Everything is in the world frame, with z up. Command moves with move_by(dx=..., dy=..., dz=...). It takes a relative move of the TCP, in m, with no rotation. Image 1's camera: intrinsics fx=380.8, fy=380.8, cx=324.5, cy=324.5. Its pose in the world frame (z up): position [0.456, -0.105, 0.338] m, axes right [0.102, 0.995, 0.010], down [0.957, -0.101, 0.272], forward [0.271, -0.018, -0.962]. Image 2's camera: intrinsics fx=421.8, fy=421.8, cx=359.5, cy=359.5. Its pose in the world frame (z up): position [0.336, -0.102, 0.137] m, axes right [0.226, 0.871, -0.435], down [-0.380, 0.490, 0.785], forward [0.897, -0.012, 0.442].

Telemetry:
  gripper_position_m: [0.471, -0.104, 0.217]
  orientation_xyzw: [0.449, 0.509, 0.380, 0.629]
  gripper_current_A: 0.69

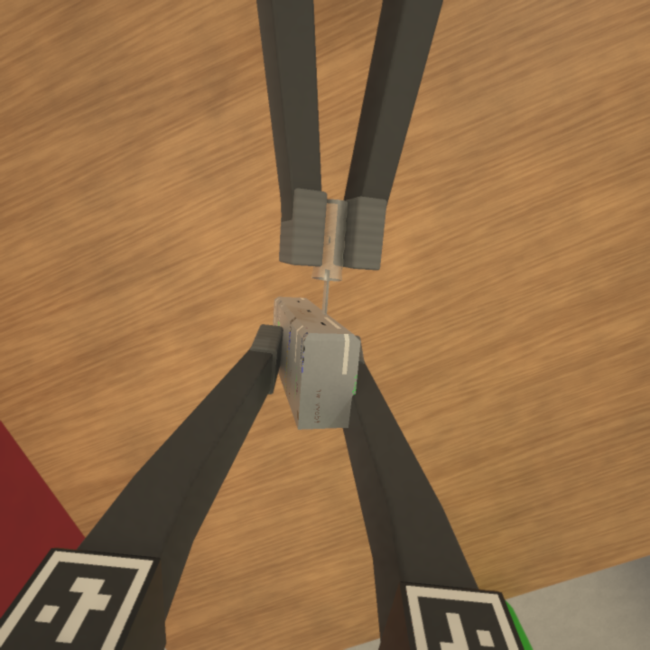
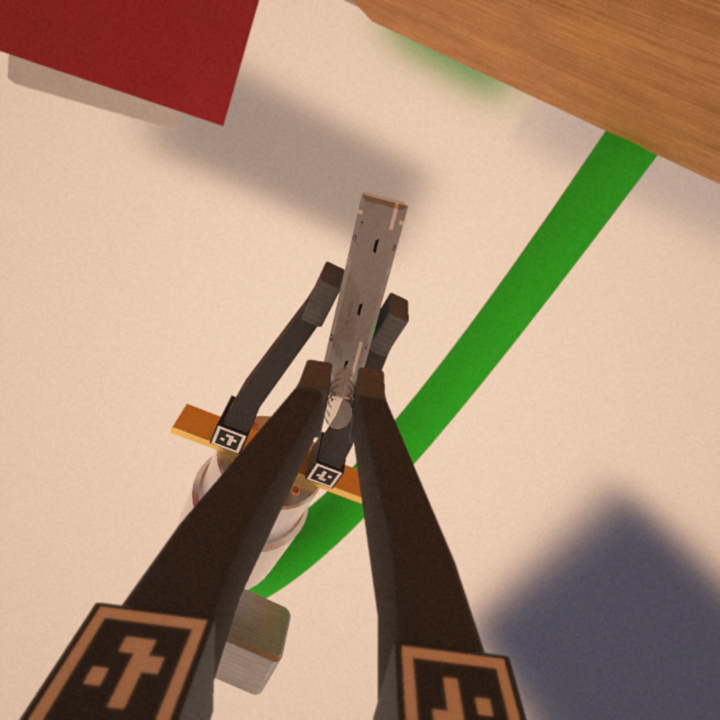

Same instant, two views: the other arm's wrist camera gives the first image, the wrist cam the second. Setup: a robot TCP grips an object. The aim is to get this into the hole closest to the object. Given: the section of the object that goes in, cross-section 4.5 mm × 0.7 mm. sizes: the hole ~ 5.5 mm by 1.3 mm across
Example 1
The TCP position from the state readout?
[0.471, -0.104, 0.217]

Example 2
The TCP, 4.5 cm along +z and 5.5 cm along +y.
move_by(dx=0.000, dy=0.055, dz=0.045)
